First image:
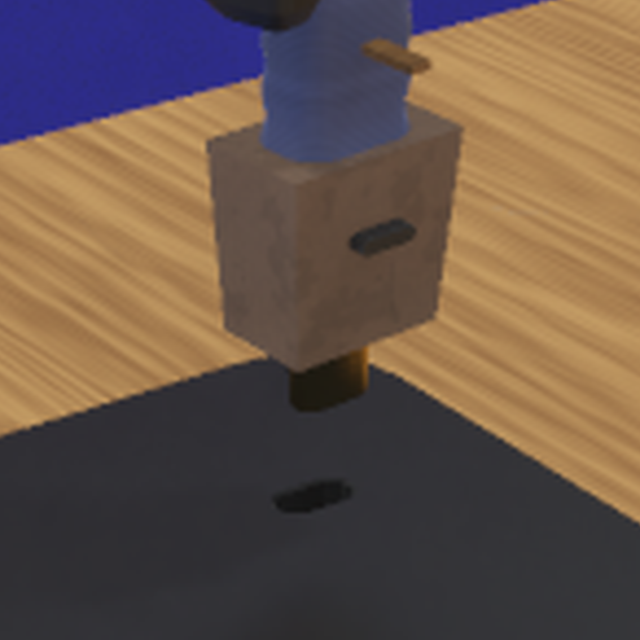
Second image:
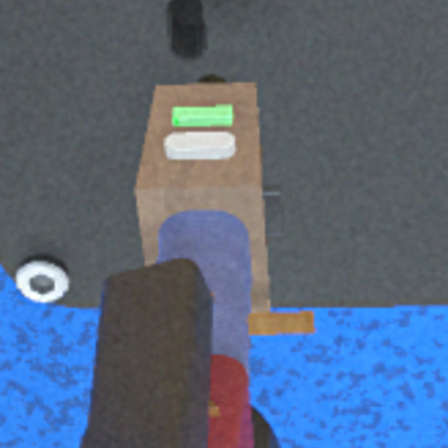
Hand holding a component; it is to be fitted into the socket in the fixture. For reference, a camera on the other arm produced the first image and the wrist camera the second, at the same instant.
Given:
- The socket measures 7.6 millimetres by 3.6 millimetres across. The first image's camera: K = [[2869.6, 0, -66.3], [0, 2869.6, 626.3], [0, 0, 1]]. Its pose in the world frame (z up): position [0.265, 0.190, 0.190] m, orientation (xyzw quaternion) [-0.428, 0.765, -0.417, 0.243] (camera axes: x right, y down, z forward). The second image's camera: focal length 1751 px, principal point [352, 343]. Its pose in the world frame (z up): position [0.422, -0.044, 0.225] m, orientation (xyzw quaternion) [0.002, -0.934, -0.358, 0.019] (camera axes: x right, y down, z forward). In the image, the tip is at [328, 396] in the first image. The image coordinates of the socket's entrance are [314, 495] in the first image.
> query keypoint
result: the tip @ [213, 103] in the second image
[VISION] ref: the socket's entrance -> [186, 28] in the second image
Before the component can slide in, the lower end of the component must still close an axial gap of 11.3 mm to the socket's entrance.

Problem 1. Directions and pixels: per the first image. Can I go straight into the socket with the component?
No. Swing the component's tail end 2° right, pivoting on its tip. Turn it 2° clockwise, as seen from its tail end. Move the component 1 mm left and 3 mm to the far side. Then push it straight in.
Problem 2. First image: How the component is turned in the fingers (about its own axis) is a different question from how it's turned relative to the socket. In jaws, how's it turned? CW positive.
+15°
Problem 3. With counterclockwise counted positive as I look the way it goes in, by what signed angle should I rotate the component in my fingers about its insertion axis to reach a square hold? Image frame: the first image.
15°
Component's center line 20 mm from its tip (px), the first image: [333, 173]
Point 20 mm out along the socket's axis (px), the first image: [327, 283]
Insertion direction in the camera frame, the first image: [0.02, 0.84, 0.54]
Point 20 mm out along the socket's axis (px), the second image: [179, 141]
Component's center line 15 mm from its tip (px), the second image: [208, 200]
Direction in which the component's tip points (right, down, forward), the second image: [-0.02, -0.70, 0.71]
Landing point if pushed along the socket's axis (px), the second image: [216, 41]
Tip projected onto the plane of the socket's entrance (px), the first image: [320, 515]
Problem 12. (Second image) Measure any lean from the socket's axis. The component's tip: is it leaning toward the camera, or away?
toward
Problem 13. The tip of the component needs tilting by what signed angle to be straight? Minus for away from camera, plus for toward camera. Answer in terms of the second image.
-2°
